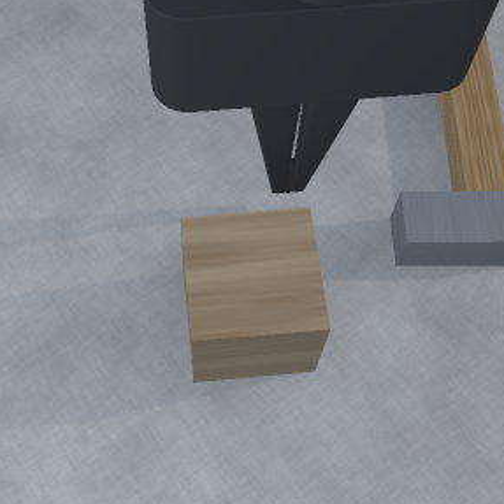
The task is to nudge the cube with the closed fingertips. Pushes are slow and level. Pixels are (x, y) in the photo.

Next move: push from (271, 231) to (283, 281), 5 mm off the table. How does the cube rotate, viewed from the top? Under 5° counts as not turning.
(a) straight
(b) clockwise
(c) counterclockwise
b
